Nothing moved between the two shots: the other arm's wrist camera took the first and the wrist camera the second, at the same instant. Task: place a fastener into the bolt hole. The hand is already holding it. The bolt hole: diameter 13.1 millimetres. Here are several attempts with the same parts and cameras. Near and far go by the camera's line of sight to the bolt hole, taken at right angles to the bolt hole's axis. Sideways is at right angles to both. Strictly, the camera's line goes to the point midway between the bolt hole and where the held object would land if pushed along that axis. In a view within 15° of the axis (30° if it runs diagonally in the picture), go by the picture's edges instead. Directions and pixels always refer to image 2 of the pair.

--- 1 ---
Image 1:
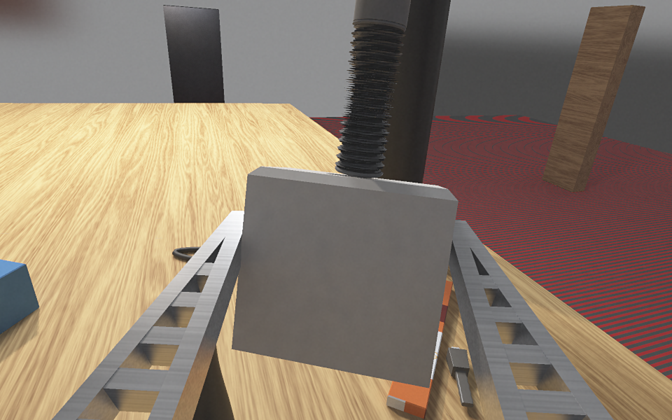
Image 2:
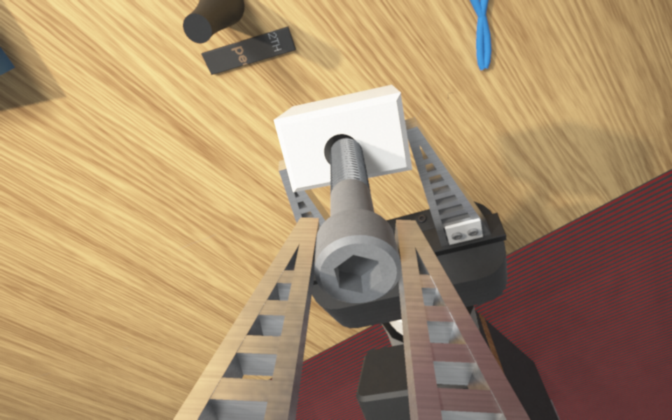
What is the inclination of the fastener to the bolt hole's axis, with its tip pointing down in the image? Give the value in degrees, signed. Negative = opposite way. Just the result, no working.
-9.3
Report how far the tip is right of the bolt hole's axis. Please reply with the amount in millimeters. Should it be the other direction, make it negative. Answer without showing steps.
1.7
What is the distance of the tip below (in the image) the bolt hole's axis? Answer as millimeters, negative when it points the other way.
0.2
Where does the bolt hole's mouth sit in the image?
(341, 151)
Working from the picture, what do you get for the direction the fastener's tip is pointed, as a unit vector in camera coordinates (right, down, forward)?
[-0.01, -0.51, 0.86]

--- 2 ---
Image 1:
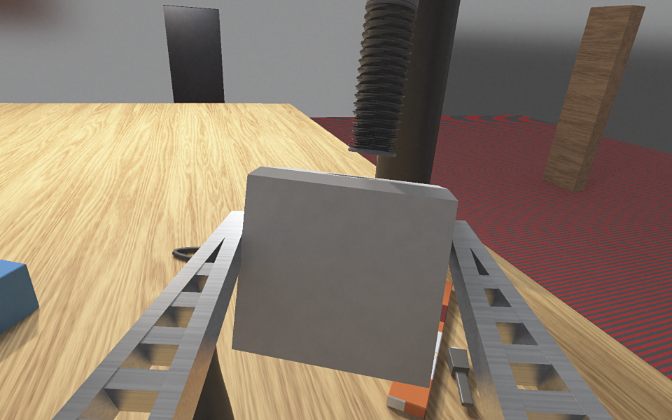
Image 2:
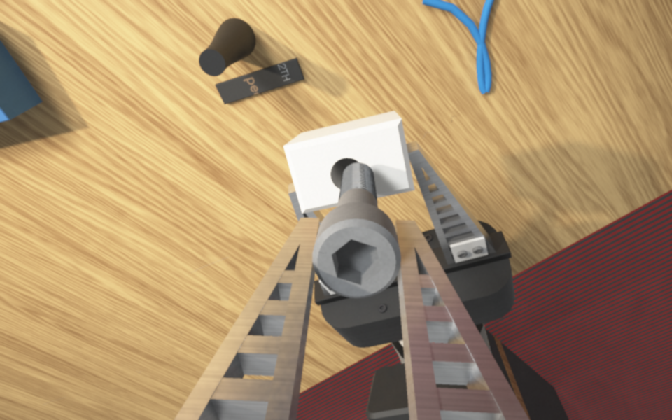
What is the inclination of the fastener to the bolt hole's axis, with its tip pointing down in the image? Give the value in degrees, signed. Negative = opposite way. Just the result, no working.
-1.9
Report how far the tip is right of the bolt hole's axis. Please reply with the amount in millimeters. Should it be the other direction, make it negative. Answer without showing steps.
4.3
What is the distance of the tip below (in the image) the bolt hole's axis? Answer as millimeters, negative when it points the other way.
-0.3
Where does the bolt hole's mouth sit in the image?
(347, 174)
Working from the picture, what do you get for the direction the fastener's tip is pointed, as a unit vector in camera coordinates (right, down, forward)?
[0.06, -0.34, 0.94]

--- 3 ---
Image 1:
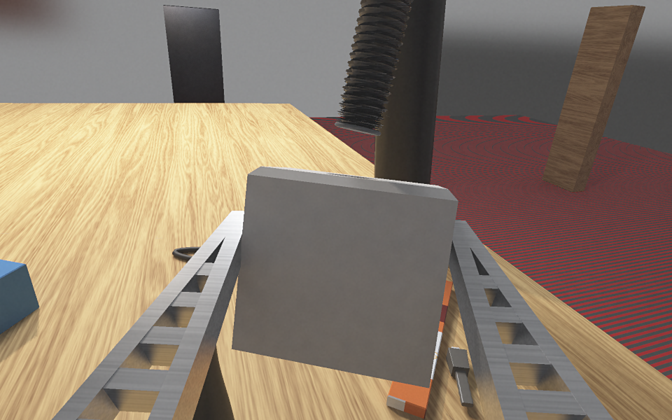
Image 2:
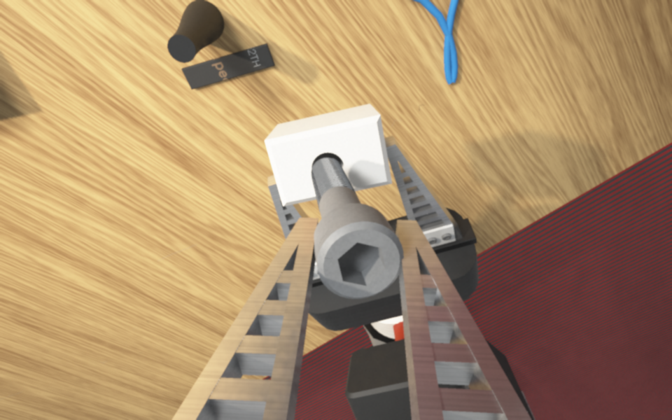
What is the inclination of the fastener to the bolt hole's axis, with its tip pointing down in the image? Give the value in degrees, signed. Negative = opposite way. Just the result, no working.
-1.3
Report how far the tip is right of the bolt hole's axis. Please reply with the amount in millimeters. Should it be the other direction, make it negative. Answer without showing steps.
-0.4
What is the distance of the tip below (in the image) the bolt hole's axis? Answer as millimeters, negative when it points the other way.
-1.4
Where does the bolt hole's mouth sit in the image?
(328, 168)
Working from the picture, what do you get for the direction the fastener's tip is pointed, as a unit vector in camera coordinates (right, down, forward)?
[-0.13, -0.38, 0.92]

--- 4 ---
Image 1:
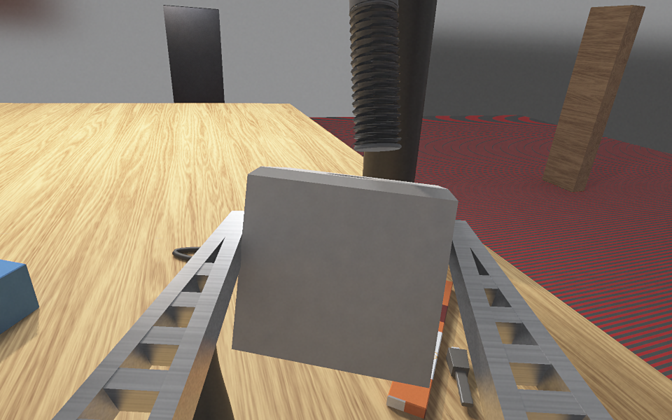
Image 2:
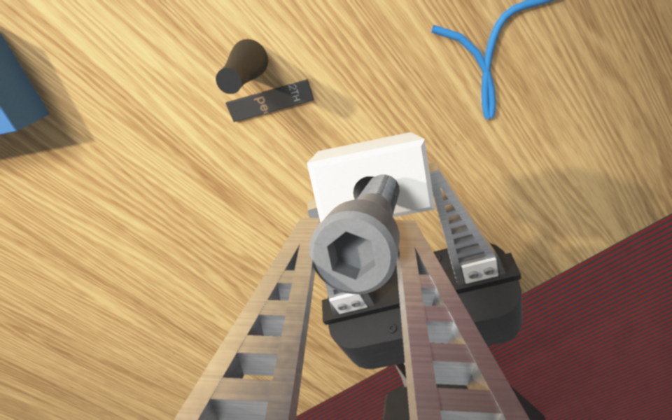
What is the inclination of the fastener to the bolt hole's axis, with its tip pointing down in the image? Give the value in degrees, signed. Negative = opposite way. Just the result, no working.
-0.3
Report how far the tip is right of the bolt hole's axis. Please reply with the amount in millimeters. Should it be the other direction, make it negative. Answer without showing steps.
4.8
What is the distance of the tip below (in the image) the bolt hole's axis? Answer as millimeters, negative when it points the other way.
-2.7
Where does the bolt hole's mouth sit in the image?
(369, 192)
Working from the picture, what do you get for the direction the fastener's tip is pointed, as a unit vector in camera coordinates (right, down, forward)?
[0.22, -0.26, 0.94]

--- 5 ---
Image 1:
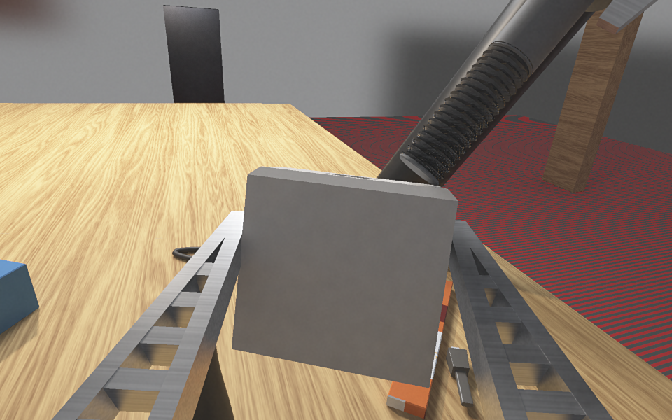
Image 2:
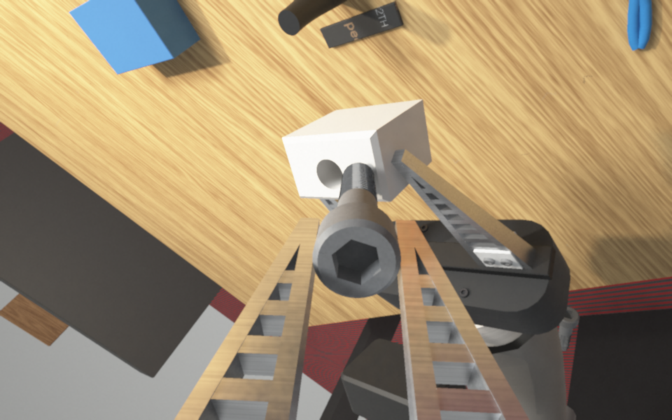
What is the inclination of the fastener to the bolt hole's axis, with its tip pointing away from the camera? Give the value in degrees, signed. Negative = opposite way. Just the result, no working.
30.8
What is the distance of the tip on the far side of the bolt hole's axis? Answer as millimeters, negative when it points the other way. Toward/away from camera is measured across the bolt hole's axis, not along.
-13.6
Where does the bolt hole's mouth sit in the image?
(329, 174)
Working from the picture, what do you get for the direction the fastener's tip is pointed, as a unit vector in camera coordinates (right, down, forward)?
[0.06, -0.34, 0.94]
